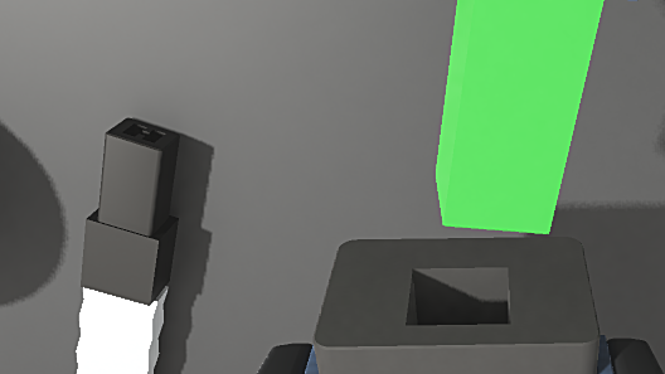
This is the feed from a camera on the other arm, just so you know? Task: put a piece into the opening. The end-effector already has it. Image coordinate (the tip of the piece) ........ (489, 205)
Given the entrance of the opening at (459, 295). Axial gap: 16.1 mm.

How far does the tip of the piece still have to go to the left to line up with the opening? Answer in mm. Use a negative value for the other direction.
4.5

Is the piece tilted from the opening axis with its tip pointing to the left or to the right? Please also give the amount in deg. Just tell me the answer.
Left, 10°

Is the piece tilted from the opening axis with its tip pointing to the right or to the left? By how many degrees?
Left, 10°

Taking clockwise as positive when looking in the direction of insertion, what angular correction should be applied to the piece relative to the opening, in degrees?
7°

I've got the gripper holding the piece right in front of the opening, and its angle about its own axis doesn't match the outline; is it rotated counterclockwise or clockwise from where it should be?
It's rotated 7° counterclockwise from where it should be.

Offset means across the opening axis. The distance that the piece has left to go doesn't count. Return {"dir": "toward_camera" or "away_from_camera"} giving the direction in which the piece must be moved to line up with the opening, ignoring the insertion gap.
{"dir": "away_from_camera"}

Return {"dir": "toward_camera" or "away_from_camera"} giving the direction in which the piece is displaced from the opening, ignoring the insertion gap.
{"dir": "toward_camera"}

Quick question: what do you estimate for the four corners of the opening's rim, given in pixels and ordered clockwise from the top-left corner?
(412, 268), (508, 267), (510, 324), (405, 325)

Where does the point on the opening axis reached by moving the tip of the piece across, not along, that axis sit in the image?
(454, 194)

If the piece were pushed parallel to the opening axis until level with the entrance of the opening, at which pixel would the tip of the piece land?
(491, 306)

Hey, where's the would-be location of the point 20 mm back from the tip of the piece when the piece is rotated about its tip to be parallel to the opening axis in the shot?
(487, 47)

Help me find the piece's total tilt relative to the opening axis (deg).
10°
